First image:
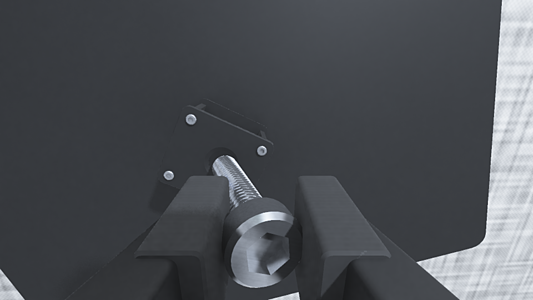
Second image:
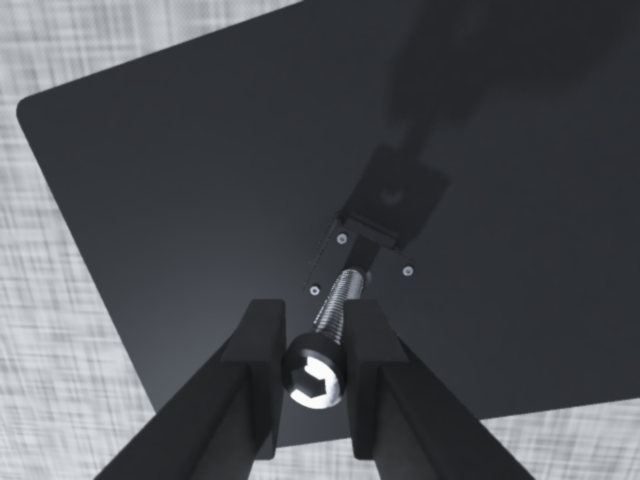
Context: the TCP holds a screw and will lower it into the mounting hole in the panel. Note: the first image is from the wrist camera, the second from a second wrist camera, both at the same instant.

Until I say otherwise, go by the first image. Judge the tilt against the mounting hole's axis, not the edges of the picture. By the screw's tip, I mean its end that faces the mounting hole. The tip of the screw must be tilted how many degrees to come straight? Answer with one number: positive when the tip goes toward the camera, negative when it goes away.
+7°
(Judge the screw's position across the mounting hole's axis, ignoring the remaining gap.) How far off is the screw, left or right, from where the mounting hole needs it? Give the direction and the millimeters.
2 mm right
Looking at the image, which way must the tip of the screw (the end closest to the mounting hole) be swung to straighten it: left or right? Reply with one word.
right
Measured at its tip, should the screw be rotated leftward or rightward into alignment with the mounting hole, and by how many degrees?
Rightward, 12°
